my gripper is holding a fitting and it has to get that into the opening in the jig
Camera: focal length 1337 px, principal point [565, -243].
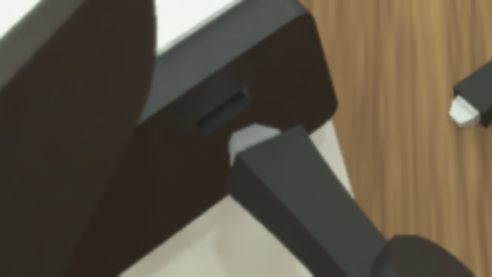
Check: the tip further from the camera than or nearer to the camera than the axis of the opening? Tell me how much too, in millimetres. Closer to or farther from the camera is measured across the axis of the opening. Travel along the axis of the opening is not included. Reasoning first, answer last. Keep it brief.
Tip at [242, 133], opening at [224, 112]
Gap along the axis ≈ 3.1 mm
Pushed straight in, it lands at [231, 120]
Its miss has a component of 10.3 px further from the camera
Scale that way ≈ 3.73 px/mm
Offset = 10.3 / 3.73 = 2.8 mm
Answer: 2.8 mm further

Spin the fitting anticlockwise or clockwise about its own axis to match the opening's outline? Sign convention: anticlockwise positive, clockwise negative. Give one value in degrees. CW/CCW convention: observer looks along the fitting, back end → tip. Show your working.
Across its tip, its midline runs from [231, 138] to [253, 128]
Matched to the opening, that would run from [230, 142] to [253, 124]
So it's rolled about 27° clockwise
Answer: 27

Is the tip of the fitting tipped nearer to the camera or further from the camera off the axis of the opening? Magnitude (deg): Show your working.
If it were straight, the fitting would be seen about 57° from end-on
It's seen about 62° from end-on
Its back end leans 62 - 57 = 5° further from the camera, so its tip points nearer to the camera
Answer: 5° nearer
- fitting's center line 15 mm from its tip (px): [303, 203]
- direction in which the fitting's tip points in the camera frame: [-0.70, -0.53, 0.48]
